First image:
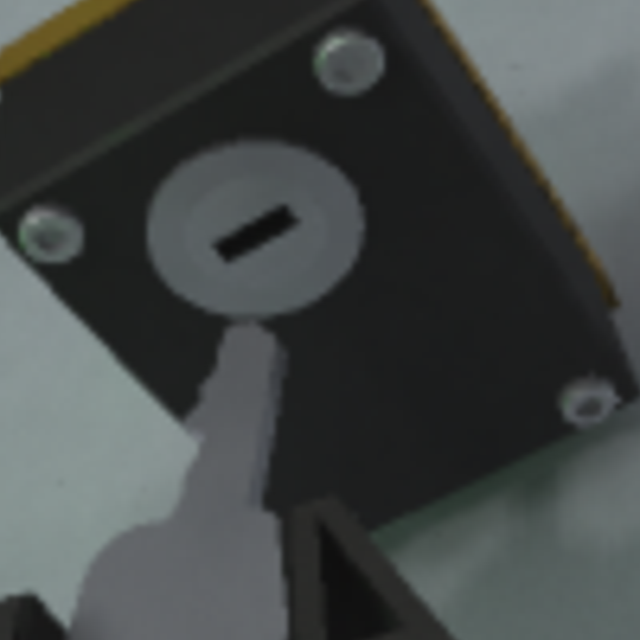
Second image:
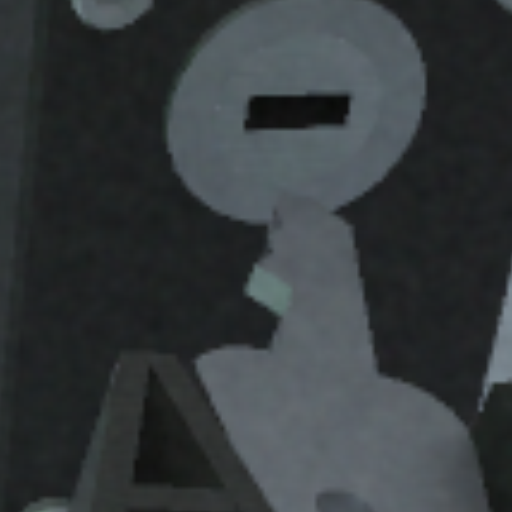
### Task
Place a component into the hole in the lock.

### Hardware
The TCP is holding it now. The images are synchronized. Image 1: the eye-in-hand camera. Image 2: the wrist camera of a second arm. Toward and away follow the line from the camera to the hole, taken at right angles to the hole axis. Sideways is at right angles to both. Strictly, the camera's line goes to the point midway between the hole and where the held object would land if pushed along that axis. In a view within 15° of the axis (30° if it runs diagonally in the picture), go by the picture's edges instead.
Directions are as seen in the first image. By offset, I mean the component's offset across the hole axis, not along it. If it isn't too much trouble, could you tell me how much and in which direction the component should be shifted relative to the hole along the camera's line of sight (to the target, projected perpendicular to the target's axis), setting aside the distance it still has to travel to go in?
3.9 mm toward the camera
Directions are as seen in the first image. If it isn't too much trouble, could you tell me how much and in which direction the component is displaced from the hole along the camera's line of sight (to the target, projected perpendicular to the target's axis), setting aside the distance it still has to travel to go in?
3.9 mm away from the camera
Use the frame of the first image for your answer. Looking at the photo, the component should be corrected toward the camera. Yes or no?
Yes
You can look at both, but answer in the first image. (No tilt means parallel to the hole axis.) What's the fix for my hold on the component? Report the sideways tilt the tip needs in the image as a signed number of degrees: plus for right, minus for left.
-12.4°
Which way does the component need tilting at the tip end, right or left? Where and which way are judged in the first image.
Left
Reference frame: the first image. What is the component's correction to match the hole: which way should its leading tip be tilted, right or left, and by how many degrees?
Left, 12.4 degrees
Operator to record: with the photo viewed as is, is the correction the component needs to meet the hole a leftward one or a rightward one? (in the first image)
Rightward
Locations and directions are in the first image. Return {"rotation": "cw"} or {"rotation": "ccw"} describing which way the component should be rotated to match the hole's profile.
{"rotation": "ccw"}
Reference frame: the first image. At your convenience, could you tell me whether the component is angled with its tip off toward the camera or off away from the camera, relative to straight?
Toward
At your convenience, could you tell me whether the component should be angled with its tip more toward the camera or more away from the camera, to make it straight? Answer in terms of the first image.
Away
